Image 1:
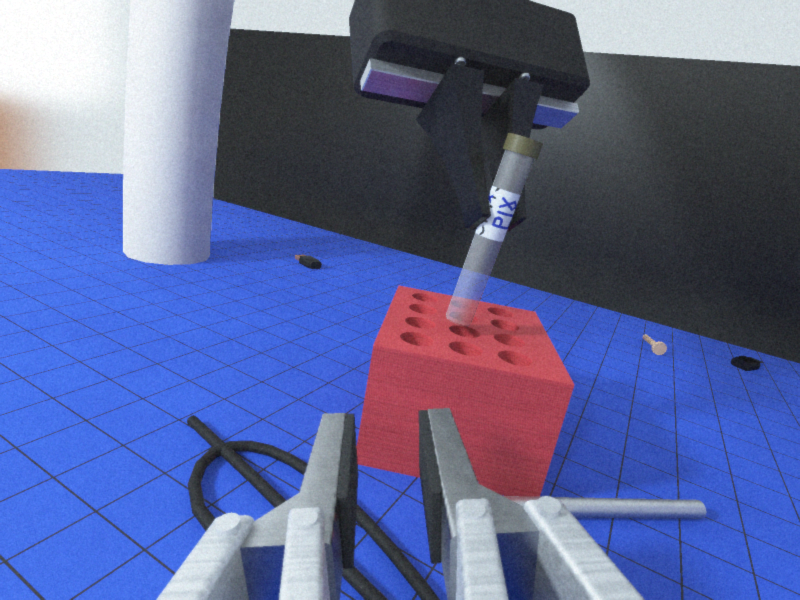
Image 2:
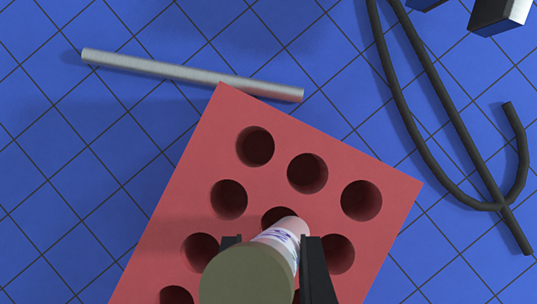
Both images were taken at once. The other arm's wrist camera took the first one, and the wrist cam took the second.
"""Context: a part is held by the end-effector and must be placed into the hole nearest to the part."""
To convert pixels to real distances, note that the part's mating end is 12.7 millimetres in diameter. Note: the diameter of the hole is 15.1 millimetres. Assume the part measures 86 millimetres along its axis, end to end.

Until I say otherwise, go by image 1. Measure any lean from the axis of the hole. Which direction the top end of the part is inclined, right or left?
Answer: It is inclined to the right.
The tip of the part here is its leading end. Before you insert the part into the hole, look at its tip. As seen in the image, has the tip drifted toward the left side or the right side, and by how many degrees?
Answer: The left side, 8 degrees
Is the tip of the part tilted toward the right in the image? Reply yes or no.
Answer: no
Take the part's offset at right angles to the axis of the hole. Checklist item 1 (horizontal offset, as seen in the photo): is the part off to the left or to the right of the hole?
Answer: Left
